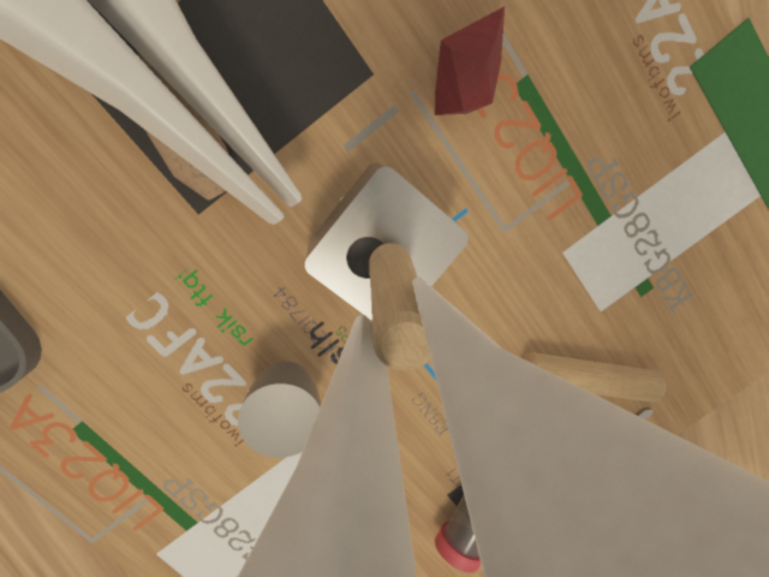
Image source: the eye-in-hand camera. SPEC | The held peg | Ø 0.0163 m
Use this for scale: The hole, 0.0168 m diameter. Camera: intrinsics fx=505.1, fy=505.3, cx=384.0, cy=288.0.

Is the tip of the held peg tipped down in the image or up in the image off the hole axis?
up
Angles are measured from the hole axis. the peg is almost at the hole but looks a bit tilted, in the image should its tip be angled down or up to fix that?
its tip should be angled down.
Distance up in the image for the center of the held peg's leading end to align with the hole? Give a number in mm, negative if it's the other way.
1
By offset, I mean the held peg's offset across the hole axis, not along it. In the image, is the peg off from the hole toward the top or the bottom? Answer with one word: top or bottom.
bottom
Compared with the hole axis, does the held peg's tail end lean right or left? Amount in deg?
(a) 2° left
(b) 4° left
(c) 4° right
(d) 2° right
b
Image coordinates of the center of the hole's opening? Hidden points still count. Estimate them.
(367, 257)
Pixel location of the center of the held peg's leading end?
(390, 262)
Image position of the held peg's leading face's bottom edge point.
(390, 277)
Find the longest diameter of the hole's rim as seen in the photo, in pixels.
43
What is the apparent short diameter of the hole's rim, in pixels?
42
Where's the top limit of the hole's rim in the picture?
(367, 236)
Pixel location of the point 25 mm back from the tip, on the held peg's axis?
(394, 282)
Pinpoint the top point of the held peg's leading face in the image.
(390, 247)
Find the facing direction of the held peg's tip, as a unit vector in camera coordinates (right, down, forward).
[-0.04, -0.32, 0.95]
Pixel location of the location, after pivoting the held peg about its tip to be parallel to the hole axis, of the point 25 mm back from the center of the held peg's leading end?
(399, 279)
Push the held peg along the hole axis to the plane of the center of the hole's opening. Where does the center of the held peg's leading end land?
(389, 261)
